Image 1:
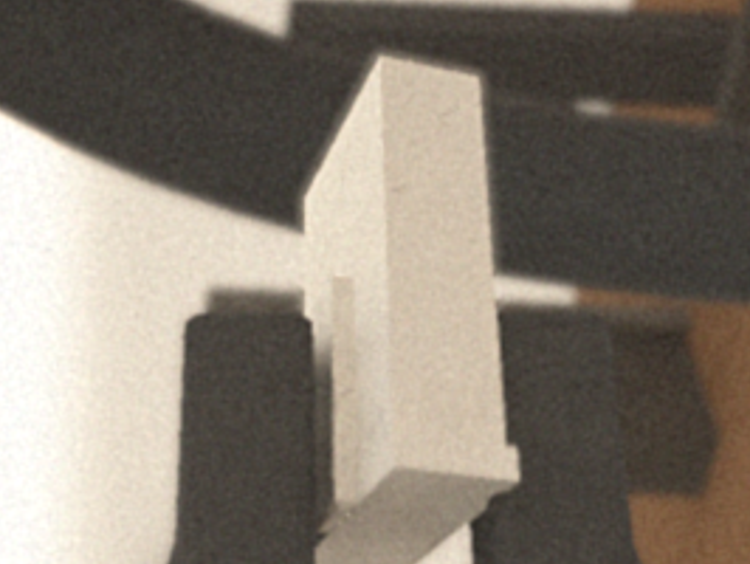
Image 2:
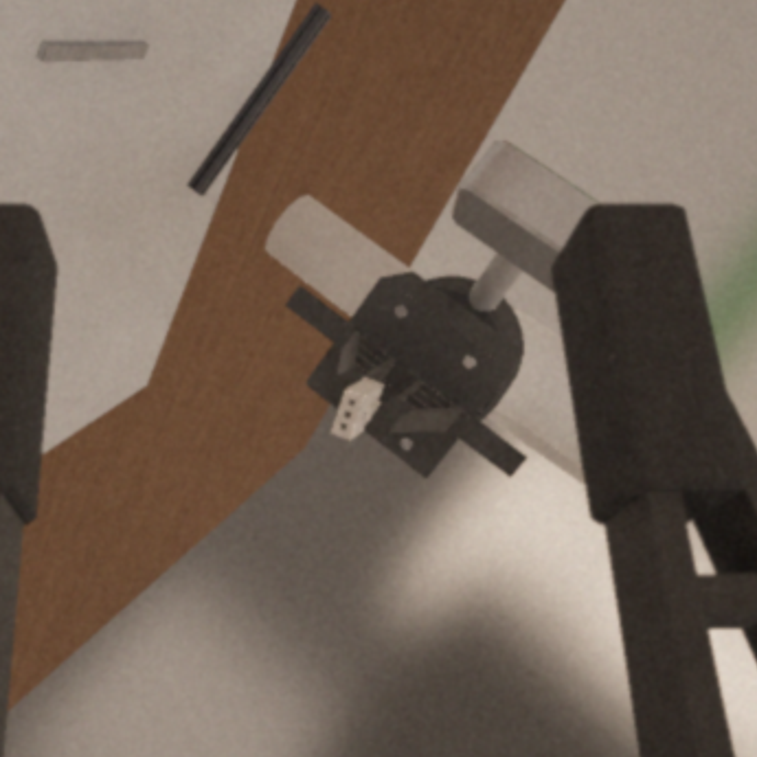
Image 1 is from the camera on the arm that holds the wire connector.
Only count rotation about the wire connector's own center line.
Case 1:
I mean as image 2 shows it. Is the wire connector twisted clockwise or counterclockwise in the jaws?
Counterclockwise
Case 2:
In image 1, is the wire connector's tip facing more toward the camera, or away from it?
Away
